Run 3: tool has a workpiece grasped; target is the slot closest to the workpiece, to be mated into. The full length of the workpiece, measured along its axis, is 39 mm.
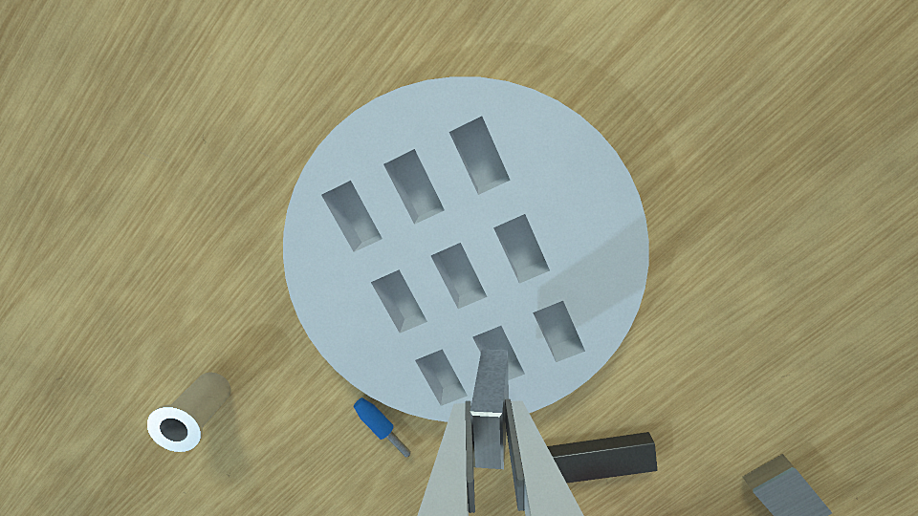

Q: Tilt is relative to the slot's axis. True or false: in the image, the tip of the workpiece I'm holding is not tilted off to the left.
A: True
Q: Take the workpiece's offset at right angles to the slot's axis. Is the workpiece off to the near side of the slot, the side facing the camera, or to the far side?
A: near
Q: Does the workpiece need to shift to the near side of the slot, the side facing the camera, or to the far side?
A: far
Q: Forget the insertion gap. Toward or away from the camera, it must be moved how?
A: Away from the camera
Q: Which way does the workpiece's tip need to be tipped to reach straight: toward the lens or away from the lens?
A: Away from the lens, by 2°.
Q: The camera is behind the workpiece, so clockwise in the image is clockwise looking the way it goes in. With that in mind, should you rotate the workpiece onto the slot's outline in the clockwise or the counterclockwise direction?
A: Rotate it in the counterclockwise direction.
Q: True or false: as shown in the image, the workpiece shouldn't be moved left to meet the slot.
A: True
